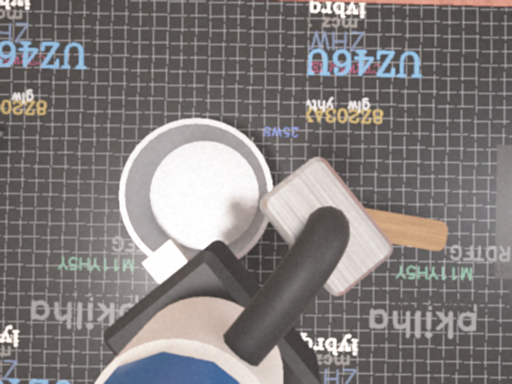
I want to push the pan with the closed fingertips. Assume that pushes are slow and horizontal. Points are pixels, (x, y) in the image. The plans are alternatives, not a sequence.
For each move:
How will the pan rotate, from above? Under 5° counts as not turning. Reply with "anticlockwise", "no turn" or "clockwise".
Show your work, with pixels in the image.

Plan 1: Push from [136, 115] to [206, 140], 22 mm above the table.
Center of mass: [216, 197]
Looking along the push, its line passes 41 mm left of the center of mass.
Pushing on the left turns it clockwise.
Answer: clockwise

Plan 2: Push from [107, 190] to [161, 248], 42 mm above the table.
Center of mass: [216, 197]
Looking along the push, its line passes 53 mm right of the center of mass.
Pushing on the right turns it counterclockwise.
Answer: anticlockwise

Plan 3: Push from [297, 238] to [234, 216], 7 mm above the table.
Center of mass: [216, 197]
Looking along the push, its line passes 10 mm left of the center of mass.
Pushing on the left turns it clockwise.
Answer: clockwise

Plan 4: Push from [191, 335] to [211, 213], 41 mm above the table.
Center of mass: [216, 197]
Looking along the push, its line passes 1 mm right of the center of mass.
That leaves almost no lever to turn it.
Answer: no turn

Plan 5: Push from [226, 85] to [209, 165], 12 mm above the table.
Center of mass: [216, 197]
Looking along the push, its line passes 12 mm right of the center of mass.
Pushing on the right turns it counterclockwise.
Answer: anticlockwise

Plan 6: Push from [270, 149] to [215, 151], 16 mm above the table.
Center of mass: [216, 197]
Looking along the push, its line passes 38 mm right of the center of mass.
Pushing on the right turns it counterclockwise.
Answer: anticlockwise
